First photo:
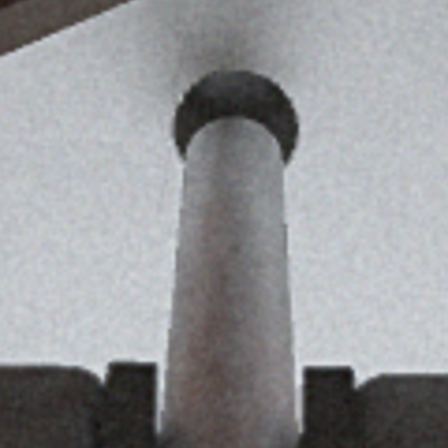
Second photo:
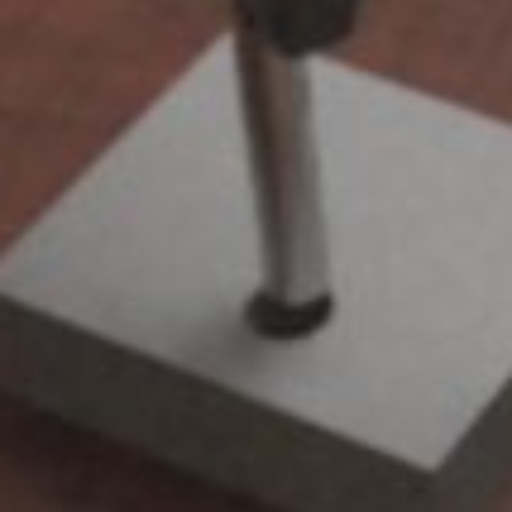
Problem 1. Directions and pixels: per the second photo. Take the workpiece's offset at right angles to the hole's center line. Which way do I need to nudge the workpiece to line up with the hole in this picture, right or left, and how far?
Left, 1.1 mm
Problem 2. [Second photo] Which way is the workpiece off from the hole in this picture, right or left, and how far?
Right, 1.1 mm
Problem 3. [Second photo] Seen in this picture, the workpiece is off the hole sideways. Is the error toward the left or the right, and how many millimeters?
Toward the right, 1.1 mm
